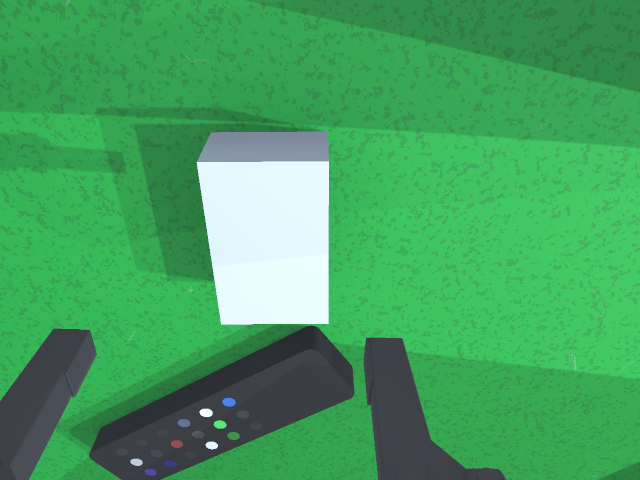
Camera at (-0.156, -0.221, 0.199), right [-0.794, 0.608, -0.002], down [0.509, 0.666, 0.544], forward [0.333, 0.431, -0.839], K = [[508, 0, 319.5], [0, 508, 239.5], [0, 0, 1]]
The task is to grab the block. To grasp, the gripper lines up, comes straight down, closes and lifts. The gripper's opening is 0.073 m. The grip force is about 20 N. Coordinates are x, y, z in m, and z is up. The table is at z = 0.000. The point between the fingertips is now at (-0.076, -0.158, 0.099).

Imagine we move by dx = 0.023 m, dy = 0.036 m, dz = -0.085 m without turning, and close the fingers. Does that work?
Yes

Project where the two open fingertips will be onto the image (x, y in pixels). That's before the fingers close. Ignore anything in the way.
(193, 277) and (353, 282)

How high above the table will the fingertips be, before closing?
0.015 m
